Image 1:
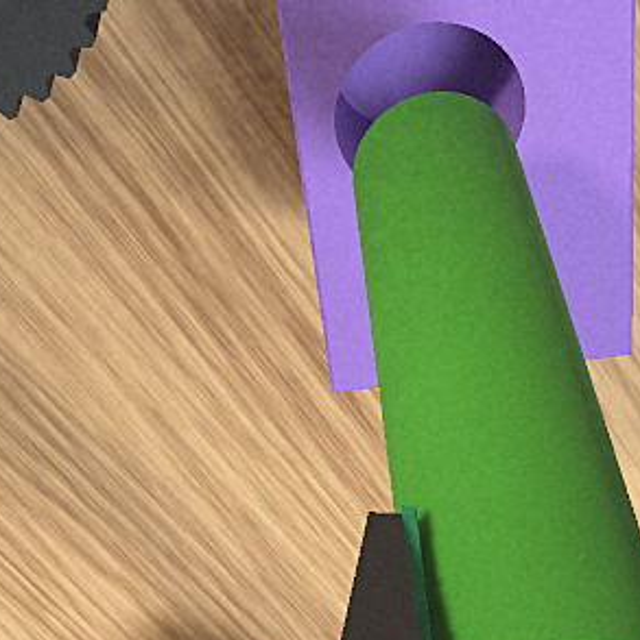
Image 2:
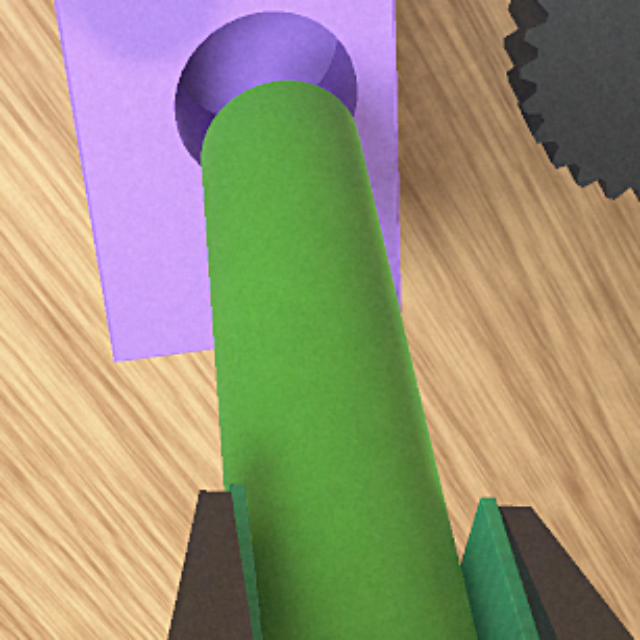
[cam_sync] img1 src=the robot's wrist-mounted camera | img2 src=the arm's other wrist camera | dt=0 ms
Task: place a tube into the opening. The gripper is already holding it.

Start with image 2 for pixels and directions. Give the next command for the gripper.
It's lined up and straight, so push it straight in.
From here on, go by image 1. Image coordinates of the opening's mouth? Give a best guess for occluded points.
[429, 116]
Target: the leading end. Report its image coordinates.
[434, 171]
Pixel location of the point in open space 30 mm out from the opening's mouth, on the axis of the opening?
[448, 227]
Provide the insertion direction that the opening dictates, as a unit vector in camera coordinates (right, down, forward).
[0.04, -0.67, 0.74]
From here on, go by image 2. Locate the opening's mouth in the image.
[265, 102]
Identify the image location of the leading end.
[279, 155]
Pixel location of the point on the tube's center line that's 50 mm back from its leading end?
[313, 382]
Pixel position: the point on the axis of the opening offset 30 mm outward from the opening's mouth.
[285, 204]
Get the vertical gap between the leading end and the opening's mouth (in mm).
16.1 mm
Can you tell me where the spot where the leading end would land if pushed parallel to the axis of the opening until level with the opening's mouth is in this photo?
[269, 103]
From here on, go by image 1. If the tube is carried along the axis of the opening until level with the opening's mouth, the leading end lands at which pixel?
[425, 115]
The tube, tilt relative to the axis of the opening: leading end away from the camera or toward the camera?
Away
